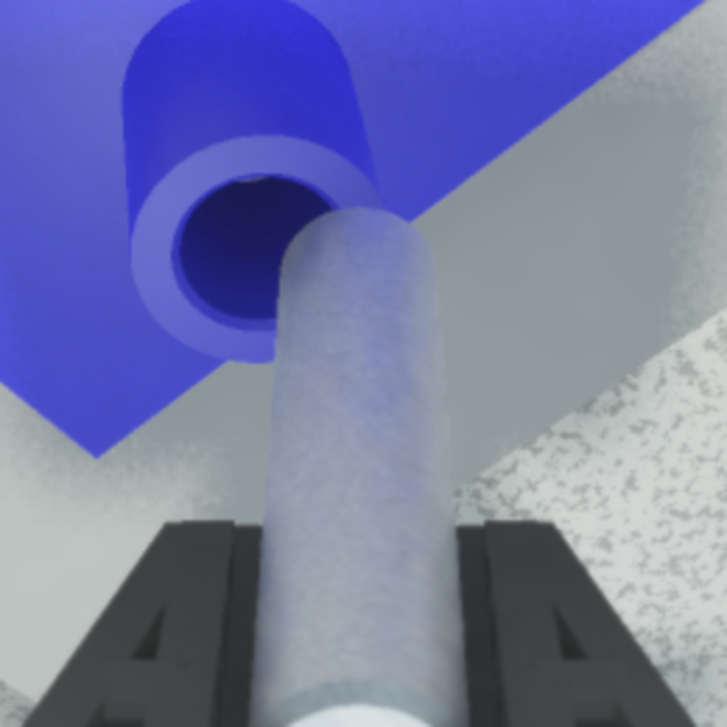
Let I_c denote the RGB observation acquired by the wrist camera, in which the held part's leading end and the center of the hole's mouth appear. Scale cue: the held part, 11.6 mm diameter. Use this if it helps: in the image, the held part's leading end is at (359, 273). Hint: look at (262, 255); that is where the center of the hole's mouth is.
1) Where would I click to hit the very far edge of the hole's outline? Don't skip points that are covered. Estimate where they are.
(277, 322)
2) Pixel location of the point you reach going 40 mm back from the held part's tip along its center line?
(359, 627)
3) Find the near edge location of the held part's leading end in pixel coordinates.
(349, 214)
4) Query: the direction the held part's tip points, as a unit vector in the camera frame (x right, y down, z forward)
[0.00, -0.65, 0.76]
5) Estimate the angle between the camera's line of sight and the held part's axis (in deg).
29°
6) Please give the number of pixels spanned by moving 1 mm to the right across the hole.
13.5
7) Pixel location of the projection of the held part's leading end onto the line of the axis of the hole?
(265, 271)
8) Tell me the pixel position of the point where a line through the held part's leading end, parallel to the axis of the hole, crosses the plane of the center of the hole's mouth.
(355, 256)
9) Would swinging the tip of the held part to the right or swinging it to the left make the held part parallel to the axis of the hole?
Left
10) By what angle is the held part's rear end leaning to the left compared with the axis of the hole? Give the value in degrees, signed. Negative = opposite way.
7
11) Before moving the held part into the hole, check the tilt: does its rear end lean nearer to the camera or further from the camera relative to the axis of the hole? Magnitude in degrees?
Nearer, 5°
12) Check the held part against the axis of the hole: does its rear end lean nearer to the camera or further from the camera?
Nearer
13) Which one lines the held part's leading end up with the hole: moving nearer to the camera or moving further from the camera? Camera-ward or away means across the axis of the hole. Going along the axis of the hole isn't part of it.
Nearer
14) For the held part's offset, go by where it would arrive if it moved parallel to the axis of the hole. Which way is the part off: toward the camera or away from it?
Away from the camera, 1.7 mm.
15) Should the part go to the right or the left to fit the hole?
It should go to the left.
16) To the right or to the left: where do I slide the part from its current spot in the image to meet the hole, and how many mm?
To the left, 6.7 mm
